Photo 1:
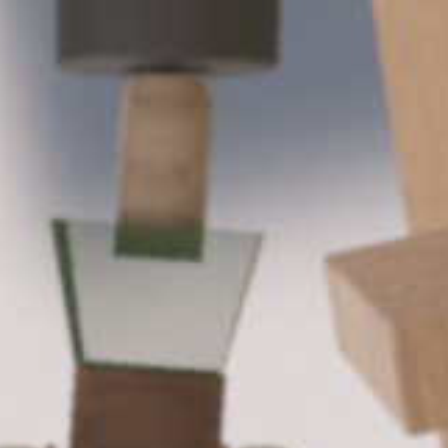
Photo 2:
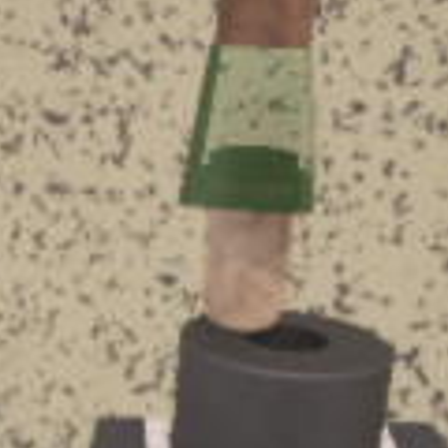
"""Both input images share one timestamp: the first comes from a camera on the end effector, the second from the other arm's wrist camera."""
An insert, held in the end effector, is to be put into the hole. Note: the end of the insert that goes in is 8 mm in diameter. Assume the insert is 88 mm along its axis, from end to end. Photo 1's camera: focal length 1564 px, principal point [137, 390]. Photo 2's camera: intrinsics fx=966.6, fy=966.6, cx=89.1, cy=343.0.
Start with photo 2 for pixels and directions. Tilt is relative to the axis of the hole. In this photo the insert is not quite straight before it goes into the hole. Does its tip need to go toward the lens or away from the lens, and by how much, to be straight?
Toward the lens, 4°
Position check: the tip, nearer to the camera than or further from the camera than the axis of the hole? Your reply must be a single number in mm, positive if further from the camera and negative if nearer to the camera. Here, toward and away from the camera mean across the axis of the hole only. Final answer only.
+0.9
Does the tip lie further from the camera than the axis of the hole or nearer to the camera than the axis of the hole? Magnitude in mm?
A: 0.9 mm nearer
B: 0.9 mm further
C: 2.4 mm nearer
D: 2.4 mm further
B
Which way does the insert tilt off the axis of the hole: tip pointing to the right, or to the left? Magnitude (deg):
1° right
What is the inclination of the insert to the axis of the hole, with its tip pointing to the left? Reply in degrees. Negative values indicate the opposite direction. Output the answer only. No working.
-1
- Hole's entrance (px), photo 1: [167, 69]
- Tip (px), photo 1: [170, 79]
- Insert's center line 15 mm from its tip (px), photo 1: [158, 249]
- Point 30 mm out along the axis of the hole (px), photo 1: [167, 397]
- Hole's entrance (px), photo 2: [285, 337]
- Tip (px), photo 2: [241, 317]
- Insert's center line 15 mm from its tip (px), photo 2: [253, 163]
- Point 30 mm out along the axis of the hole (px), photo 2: [324, 4]
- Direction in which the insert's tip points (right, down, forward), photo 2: [-0.01, 0.92, 0.38]
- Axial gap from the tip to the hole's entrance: 1.2 mm
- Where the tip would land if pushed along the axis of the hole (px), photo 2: [240, 330]
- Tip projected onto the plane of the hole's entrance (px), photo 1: [170, 65]
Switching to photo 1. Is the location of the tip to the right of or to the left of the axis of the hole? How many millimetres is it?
0.2 mm right
